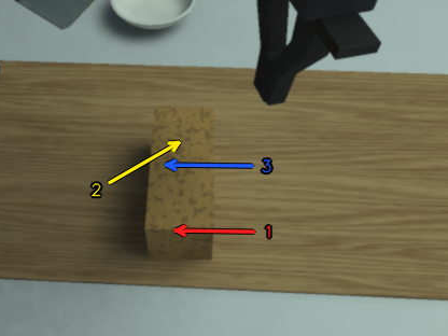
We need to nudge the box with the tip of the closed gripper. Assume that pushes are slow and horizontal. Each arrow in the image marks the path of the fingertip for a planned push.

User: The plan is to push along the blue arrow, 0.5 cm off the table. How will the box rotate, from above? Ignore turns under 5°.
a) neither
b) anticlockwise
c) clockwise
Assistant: b
